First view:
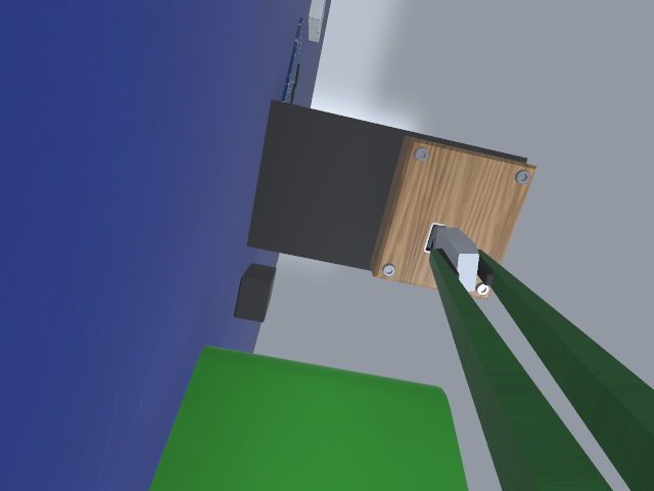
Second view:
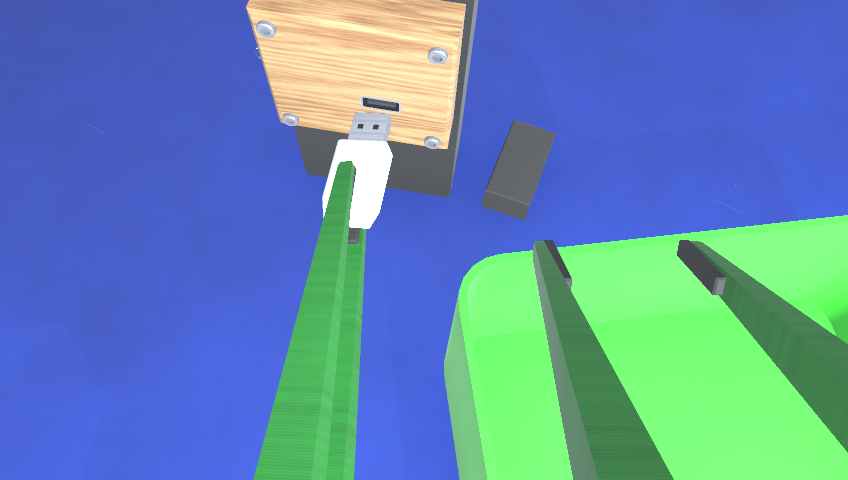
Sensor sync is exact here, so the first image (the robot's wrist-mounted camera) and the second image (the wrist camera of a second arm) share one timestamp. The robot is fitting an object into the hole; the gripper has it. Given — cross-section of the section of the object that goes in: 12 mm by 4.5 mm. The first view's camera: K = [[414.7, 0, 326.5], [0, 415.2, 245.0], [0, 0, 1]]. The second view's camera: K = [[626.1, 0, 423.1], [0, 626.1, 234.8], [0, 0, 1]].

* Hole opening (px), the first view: (434, 238)
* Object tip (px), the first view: (438, 239)
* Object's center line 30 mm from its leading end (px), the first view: (458, 263)
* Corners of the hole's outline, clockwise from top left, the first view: (433, 224), (443, 226), (435, 252), (425, 250)
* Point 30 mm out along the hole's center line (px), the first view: (456, 262)
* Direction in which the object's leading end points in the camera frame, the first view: [0.02, -0.30, 0.95]
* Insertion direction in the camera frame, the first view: [-0.02, -0.31, 0.95]
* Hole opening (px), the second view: (380, 104)
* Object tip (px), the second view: (373, 116)
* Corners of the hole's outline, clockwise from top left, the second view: (362, 97), (398, 102), (398, 111), (363, 106)
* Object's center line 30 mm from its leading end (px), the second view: (353, 195)
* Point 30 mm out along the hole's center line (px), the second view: (361, 180)
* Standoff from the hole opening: 5.3 mm
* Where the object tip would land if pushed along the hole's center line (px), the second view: (376, 103)
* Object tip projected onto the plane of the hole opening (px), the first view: (435, 235)
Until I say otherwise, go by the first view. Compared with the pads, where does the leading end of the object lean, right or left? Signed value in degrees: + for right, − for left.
2.2
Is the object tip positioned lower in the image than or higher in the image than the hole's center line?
Higher
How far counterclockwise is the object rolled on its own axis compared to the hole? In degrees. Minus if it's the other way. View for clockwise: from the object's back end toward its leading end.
12.0
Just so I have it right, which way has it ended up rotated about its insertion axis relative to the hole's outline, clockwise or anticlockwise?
Anticlockwise
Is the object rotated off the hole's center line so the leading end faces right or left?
Right
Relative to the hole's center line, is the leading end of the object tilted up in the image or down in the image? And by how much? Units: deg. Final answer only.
Down, 0.6°
